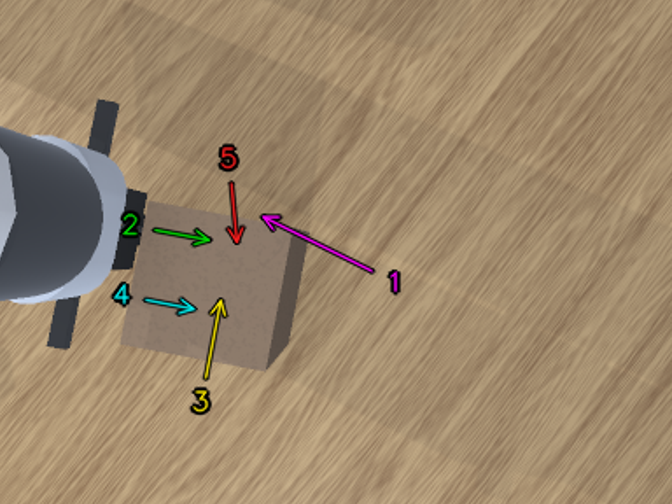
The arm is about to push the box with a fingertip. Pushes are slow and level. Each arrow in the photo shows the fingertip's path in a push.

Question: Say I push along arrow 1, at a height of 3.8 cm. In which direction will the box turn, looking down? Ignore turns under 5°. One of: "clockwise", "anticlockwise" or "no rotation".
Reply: anticlockwise

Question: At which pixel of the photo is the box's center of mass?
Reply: (227, 280)
